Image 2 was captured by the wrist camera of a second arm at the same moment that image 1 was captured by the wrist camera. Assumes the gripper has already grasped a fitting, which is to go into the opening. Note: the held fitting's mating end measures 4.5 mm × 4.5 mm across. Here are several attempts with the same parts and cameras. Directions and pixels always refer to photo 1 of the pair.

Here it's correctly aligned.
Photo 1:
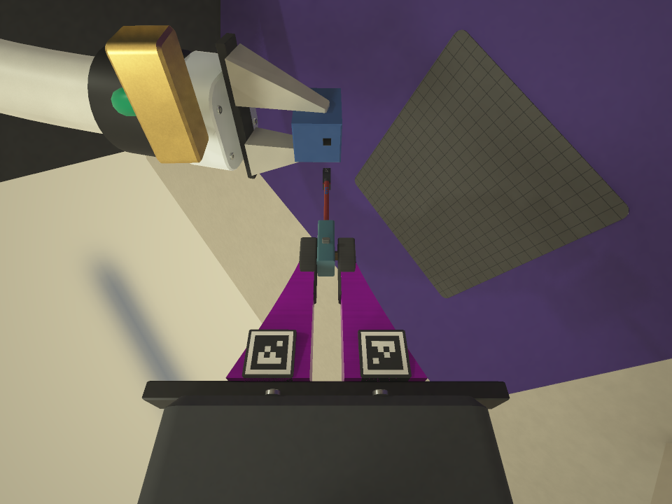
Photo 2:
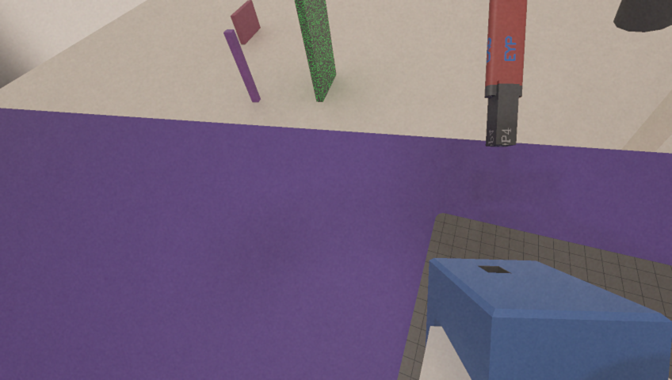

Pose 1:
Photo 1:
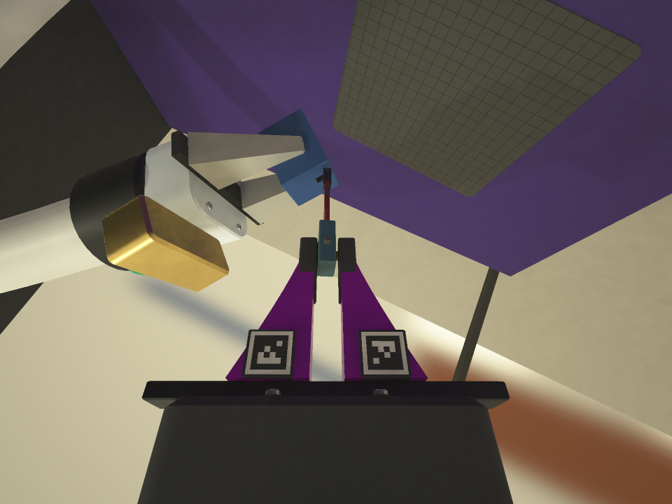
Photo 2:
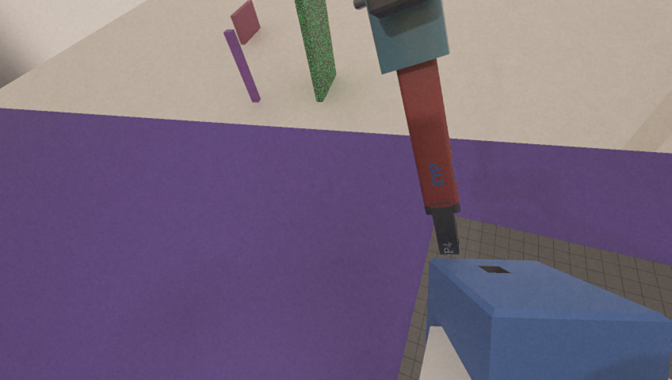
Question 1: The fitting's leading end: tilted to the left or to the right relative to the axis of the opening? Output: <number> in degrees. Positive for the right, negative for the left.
18
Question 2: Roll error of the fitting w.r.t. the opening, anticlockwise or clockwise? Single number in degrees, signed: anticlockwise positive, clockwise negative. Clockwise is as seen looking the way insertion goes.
-24
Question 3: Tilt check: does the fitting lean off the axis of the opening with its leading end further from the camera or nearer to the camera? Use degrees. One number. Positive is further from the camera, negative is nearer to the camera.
19
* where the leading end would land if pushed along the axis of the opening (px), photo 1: (325, 167)

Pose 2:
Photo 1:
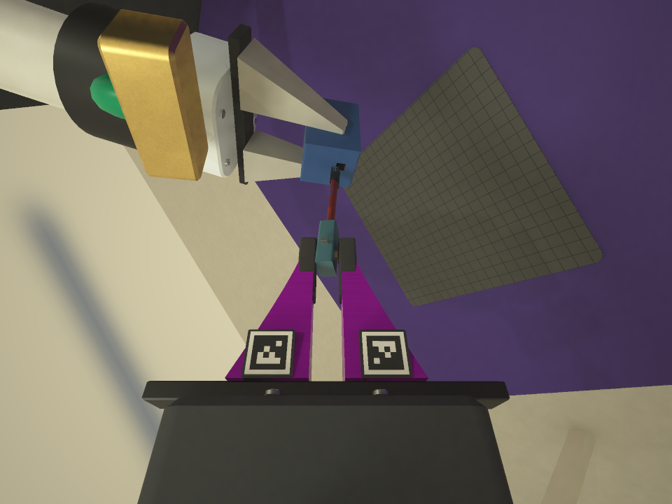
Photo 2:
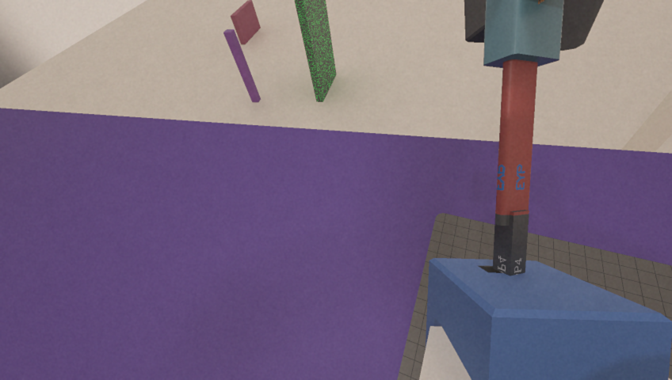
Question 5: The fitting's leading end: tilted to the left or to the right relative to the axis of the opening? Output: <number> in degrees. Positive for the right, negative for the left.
4
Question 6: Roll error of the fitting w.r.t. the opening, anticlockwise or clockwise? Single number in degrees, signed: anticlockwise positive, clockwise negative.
20
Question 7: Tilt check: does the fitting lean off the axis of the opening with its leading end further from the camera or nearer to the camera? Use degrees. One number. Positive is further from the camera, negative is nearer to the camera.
3
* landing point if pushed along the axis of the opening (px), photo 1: (335, 169)

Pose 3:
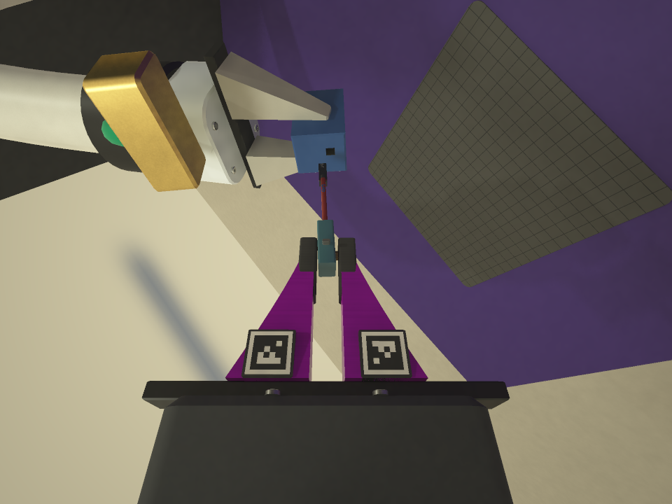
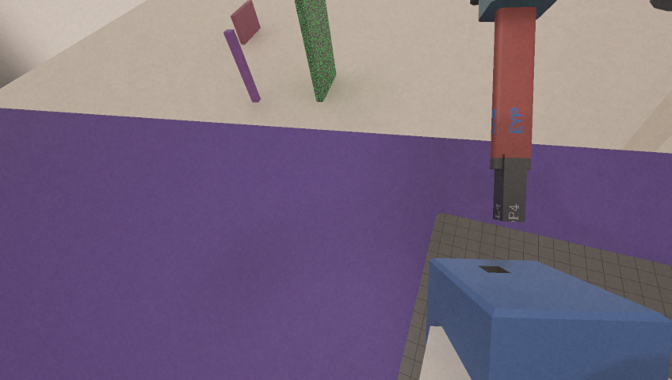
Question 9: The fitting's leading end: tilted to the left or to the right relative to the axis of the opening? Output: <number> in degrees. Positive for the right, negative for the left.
-2
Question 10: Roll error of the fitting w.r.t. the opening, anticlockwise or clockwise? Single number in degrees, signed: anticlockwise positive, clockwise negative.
-5
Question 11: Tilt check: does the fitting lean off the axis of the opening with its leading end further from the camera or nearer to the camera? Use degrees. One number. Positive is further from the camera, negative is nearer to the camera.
0
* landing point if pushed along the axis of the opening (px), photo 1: (322, 152)

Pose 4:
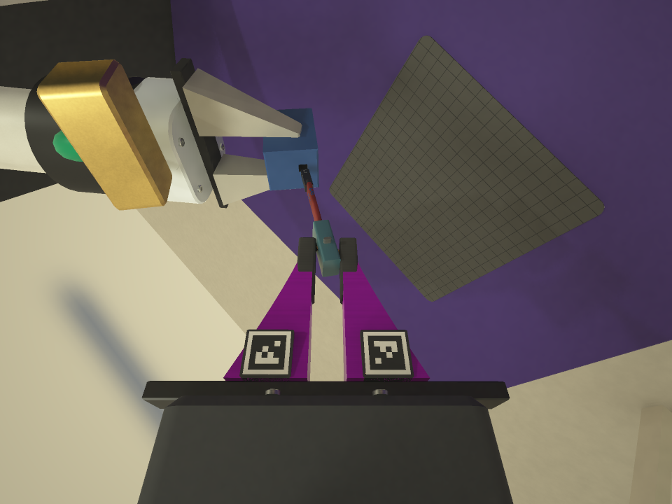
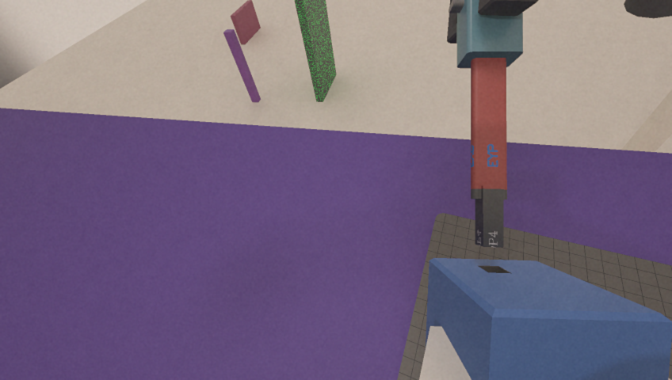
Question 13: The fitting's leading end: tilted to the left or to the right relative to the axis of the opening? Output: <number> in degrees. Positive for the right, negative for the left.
-6
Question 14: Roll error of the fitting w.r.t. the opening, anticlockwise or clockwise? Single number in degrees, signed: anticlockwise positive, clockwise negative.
-3
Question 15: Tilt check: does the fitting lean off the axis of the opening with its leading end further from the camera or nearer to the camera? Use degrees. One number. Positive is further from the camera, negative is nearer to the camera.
0
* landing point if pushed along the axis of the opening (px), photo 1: (304, 166)

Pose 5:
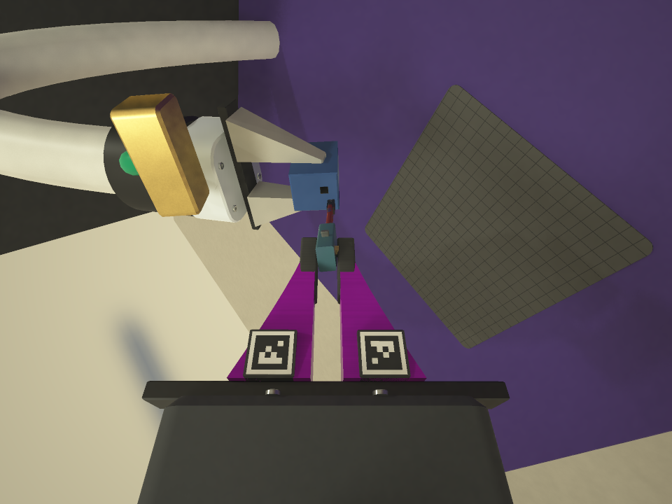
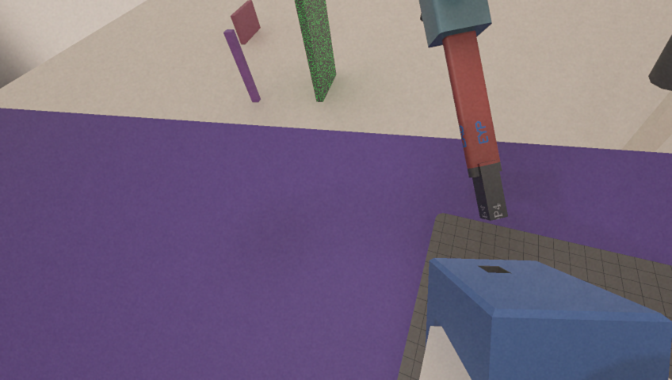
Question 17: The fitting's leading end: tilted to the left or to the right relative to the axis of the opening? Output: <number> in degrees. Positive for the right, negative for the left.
2
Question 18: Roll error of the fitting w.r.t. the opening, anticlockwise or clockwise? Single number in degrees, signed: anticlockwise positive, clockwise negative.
4
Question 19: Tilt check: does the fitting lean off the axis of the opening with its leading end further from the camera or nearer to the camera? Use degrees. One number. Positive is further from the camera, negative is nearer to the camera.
14
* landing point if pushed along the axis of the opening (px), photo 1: (331, 192)
